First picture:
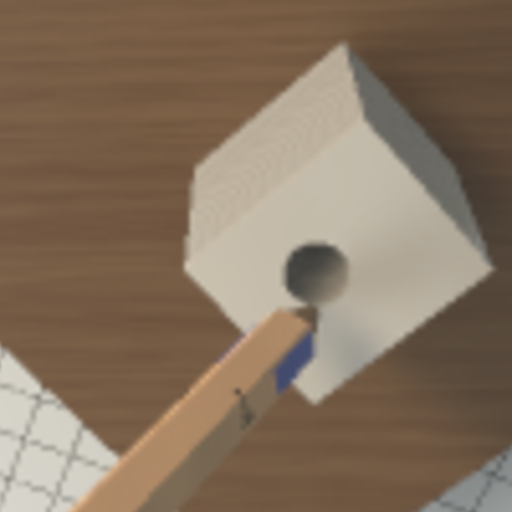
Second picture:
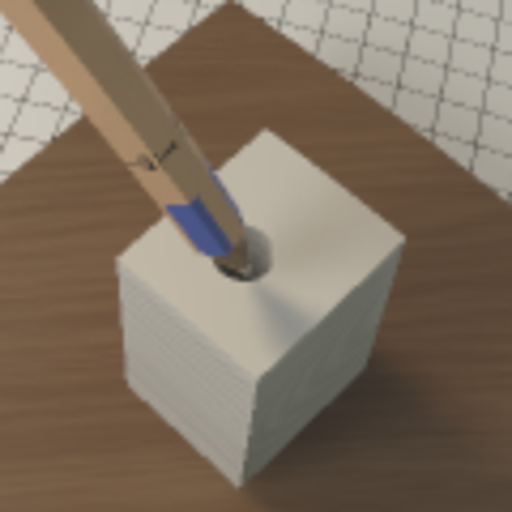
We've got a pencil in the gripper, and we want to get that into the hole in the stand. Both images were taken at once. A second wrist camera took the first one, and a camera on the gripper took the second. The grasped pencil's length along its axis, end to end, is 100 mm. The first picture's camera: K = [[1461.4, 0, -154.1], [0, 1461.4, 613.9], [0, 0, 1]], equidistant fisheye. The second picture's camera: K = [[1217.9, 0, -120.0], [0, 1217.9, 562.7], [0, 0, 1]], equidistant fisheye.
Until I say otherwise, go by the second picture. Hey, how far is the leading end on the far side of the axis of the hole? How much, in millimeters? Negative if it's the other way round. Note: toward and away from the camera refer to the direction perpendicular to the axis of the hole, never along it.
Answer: -4
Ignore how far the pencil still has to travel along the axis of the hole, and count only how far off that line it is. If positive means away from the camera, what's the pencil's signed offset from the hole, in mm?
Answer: -4 mm
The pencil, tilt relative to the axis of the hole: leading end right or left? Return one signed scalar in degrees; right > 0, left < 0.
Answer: 22
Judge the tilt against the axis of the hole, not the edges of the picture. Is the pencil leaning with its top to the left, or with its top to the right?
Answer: Top to the left
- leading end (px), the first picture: [317, 305]
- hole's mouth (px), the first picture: [317, 274]
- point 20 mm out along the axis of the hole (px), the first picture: [323, 334]
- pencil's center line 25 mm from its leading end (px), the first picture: [253, 374]
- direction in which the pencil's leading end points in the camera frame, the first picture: [0.58, -0.52, 0.63]
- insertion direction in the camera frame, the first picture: [0.24, -0.59, 0.77]
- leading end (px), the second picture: [247, 273]
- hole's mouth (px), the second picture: [243, 252]
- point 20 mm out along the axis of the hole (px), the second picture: [249, 177]
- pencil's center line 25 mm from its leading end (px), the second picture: [185, 185]
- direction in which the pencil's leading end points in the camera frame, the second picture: [0.56, 0.27, 0.78]
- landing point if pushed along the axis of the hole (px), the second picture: [246, 277]
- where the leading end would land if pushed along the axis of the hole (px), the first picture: [317, 302]
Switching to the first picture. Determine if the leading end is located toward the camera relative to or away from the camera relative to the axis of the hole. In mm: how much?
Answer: away, 4 mm
